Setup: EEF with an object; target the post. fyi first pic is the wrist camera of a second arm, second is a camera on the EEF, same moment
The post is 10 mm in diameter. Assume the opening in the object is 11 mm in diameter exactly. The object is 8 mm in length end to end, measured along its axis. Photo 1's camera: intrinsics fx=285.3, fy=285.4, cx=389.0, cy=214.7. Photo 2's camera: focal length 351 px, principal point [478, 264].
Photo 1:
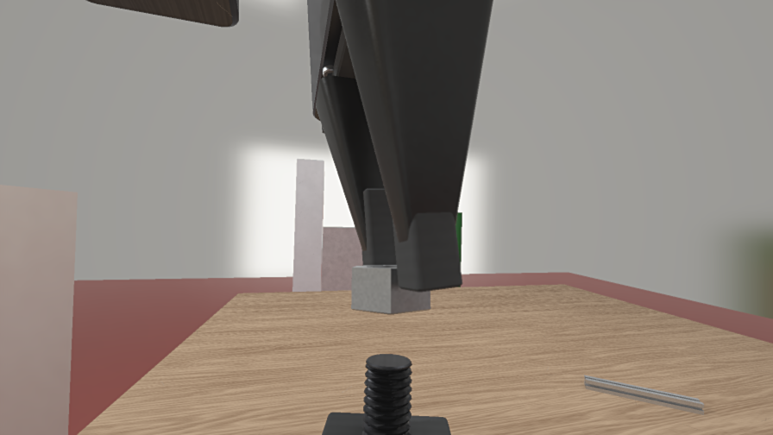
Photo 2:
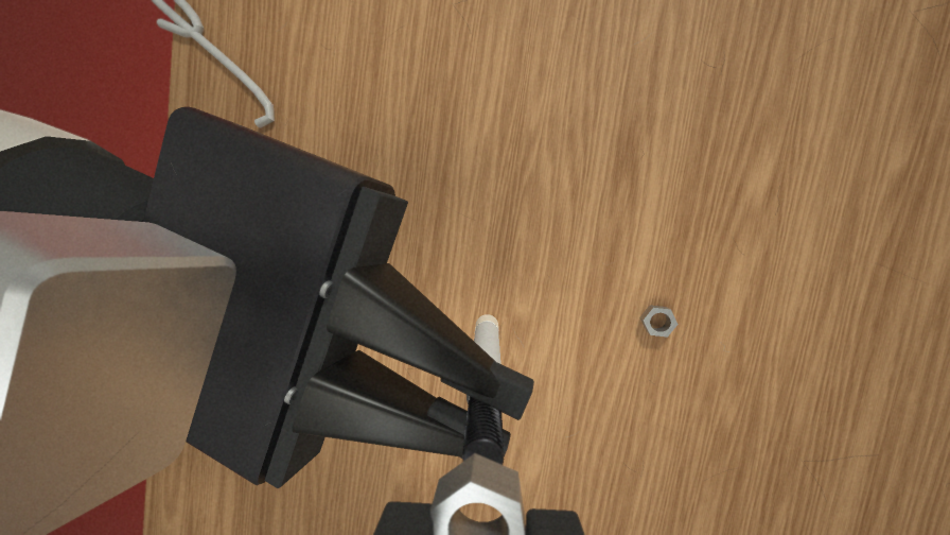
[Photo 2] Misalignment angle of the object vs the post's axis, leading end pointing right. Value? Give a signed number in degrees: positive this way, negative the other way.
3

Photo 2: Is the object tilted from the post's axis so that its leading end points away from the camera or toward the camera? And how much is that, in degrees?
3 degrees away
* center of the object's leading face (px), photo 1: [391, 306]
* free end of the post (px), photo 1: [388, 359]
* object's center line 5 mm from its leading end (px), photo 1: [391, 282]
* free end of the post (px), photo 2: [483, 459]
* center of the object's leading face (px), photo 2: [481, 496]
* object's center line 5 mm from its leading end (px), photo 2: [479, 516]
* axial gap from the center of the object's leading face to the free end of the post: 10.8 mm
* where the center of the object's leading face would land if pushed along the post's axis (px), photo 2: [482, 459]
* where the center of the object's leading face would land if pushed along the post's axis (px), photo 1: [389, 359]
